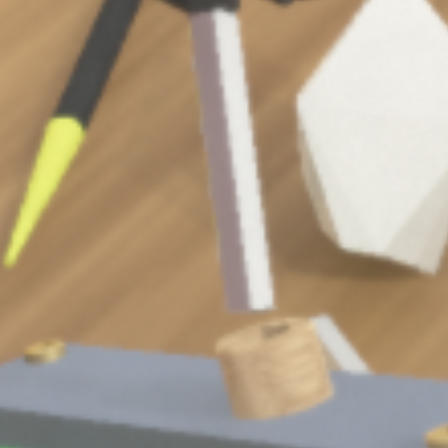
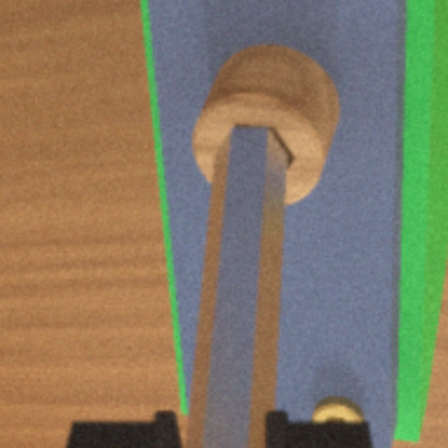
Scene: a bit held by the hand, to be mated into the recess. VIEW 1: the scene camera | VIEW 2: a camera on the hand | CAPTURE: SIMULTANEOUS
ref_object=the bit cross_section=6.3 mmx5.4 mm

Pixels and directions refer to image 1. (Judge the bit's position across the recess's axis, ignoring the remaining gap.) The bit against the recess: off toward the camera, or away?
away
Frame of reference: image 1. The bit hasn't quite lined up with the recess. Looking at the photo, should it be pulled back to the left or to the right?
It should be pulled back to the right.
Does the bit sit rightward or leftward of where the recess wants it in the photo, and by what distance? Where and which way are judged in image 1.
Leftward, 0.9 mm
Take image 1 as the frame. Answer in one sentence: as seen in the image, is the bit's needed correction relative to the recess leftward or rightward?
Its needed correction is rightward.
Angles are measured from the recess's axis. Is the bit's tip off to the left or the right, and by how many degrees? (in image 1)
The left, 8°
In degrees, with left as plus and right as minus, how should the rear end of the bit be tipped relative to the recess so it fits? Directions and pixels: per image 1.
+8°
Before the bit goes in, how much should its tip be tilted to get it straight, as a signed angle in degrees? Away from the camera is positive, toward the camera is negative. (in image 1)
+6°
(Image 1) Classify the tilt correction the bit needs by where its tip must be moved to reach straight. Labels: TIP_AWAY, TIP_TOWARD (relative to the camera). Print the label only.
TIP_AWAY
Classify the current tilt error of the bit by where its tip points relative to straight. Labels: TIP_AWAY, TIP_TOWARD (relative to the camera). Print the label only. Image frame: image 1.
TIP_TOWARD
